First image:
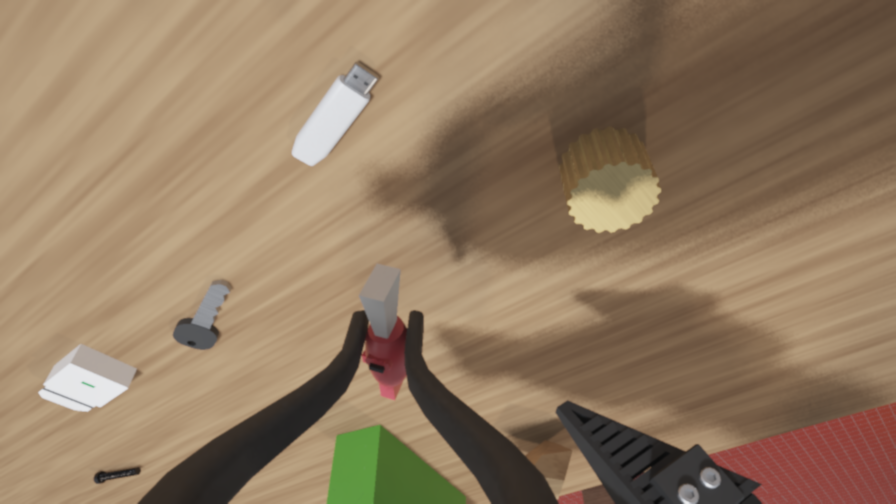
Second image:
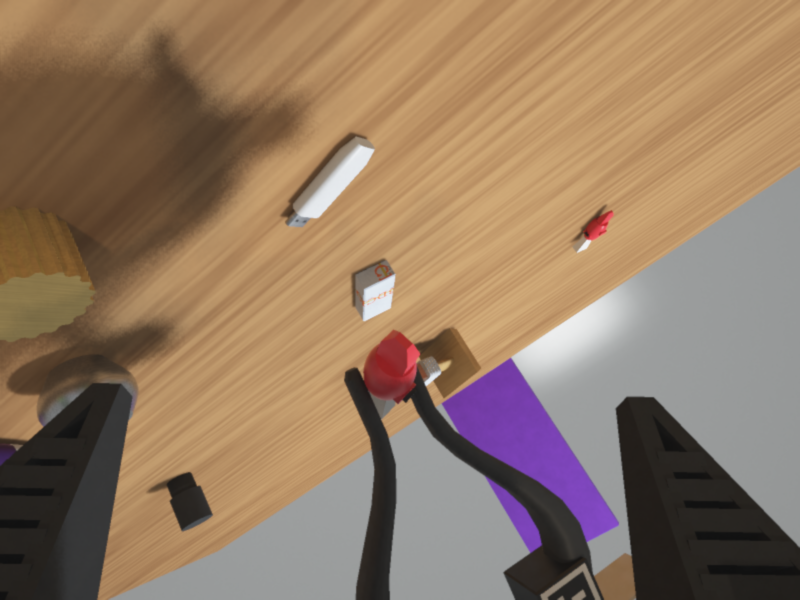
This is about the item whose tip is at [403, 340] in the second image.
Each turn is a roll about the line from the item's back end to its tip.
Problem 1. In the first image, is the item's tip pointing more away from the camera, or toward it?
Away
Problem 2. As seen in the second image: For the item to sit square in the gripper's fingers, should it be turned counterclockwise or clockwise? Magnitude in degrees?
Clockwise, 18°
